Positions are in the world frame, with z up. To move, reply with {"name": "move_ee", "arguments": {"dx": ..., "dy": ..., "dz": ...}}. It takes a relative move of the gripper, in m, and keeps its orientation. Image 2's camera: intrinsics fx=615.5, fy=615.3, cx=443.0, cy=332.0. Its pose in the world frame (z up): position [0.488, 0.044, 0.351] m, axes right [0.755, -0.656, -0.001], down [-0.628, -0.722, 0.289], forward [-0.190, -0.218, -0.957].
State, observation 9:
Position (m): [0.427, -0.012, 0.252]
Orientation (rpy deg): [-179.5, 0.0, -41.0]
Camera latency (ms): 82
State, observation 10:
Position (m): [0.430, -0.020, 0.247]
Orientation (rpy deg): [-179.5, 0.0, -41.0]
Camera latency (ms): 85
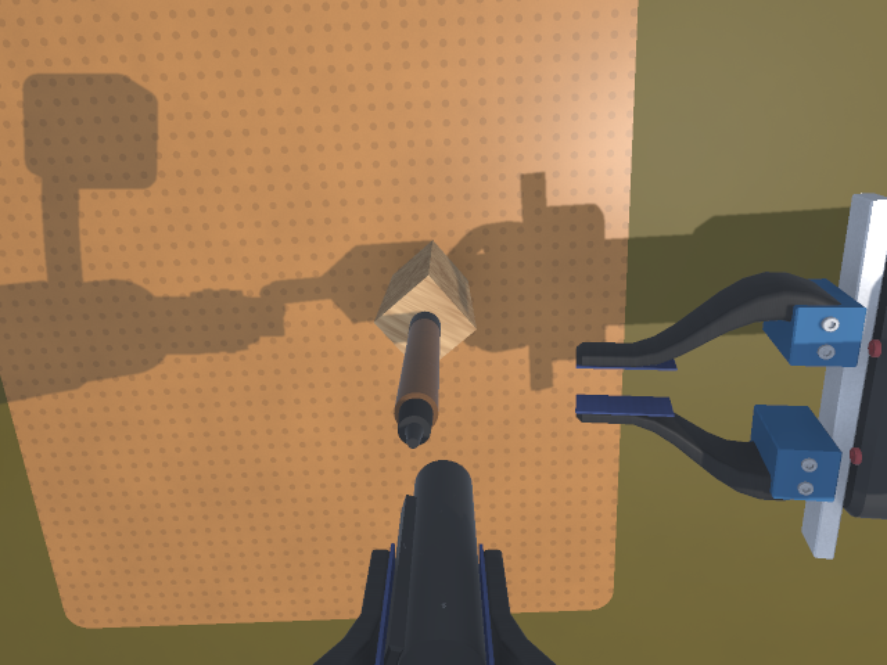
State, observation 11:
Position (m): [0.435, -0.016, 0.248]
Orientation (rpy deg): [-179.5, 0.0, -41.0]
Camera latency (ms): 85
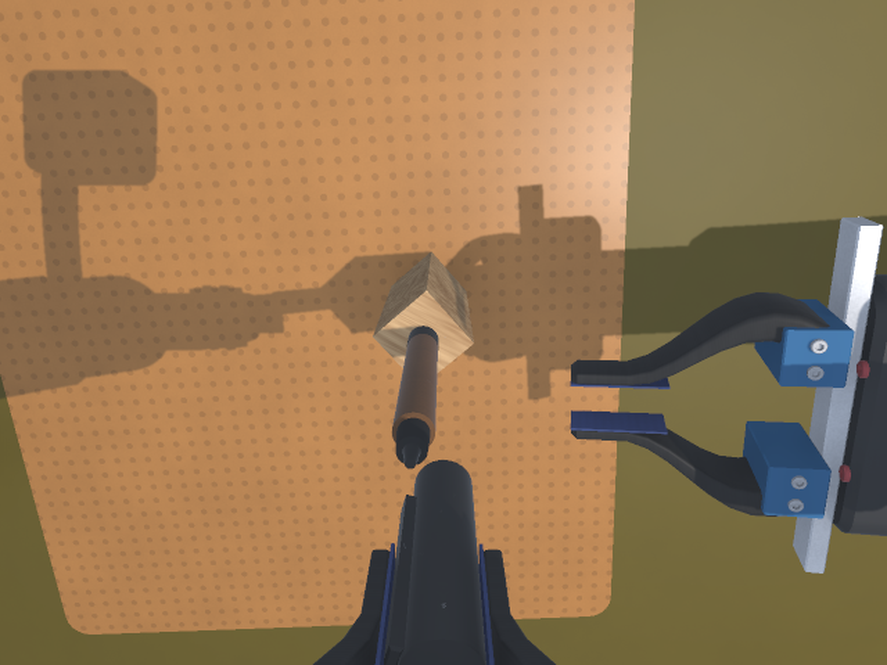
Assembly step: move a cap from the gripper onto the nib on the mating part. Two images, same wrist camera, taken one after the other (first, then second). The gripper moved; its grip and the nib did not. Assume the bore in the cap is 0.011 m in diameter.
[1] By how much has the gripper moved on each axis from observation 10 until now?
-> [0.005, 0.004, 0.001]

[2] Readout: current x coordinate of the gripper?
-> 0.435 m
